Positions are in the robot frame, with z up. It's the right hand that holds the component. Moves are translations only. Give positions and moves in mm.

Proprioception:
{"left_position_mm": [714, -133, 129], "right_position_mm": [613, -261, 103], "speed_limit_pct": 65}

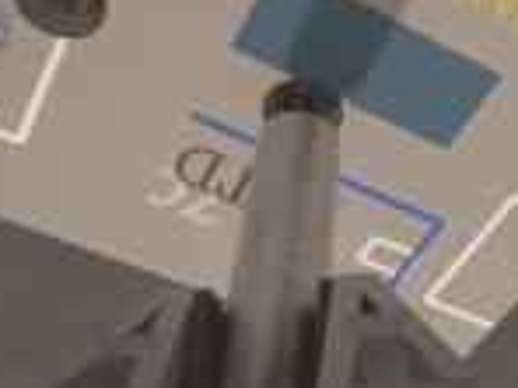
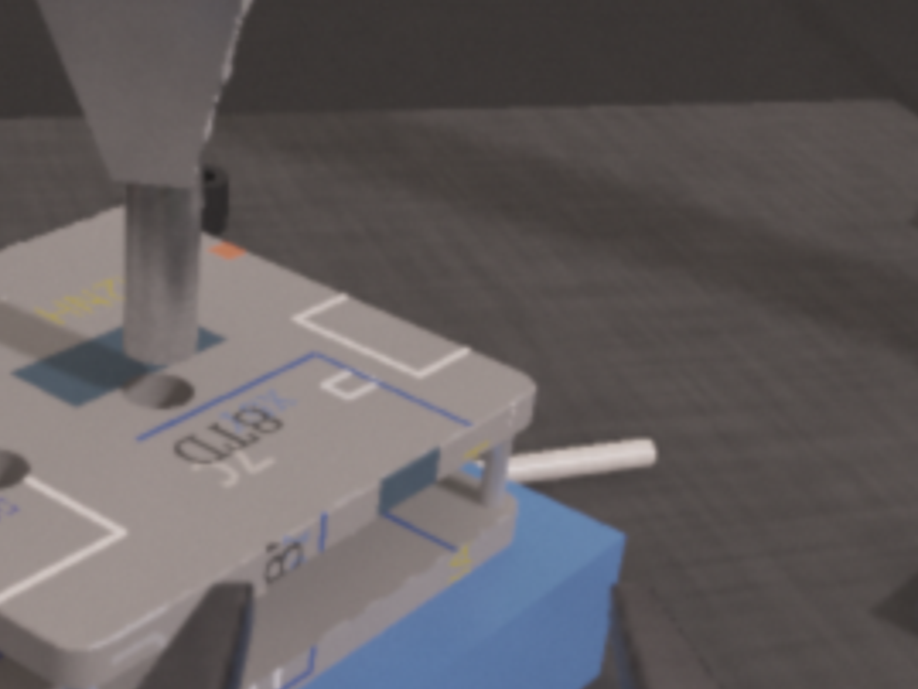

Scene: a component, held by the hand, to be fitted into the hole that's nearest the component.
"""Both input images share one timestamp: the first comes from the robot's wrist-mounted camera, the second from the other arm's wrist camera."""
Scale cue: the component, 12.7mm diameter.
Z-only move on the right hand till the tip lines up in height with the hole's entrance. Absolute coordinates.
[613, -261, 94]
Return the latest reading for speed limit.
65%
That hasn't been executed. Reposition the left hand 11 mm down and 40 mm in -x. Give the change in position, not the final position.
[-40, 0, -11]
